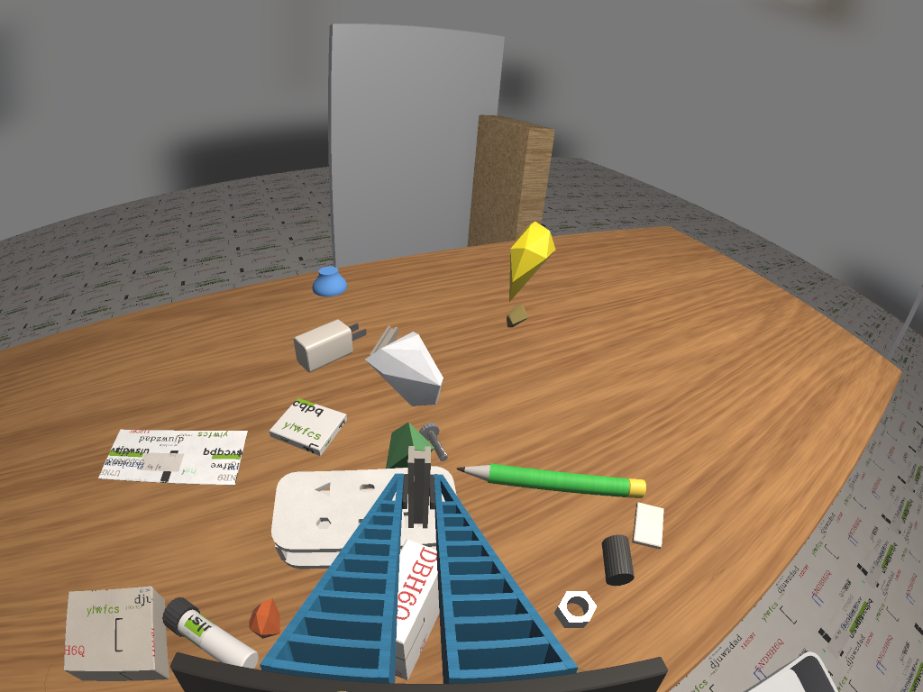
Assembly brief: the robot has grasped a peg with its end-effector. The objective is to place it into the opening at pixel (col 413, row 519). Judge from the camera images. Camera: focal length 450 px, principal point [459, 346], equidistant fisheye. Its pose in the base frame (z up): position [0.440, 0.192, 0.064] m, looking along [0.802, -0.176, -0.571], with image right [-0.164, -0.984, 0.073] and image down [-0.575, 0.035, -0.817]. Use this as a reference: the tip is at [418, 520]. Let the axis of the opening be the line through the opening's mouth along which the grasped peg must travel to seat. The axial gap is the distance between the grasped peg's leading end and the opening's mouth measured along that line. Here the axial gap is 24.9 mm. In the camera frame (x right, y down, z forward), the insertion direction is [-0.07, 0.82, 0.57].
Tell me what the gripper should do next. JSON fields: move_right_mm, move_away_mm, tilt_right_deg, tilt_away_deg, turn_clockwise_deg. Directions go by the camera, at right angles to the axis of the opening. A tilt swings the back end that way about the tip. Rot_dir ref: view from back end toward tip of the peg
{"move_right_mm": -2.4, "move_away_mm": 16.9, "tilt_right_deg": 0, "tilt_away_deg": -1, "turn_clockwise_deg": -6}
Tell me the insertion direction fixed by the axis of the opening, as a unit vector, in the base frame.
[0.00, 0.00, -1.00]
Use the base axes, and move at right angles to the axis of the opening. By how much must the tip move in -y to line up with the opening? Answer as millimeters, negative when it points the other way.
-1
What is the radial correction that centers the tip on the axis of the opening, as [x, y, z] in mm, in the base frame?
[17.0, 0.7, 0.0]
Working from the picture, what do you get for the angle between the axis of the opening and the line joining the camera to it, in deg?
33°
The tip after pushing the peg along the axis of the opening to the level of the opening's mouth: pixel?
[418, 544]
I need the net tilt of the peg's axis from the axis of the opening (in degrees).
1°
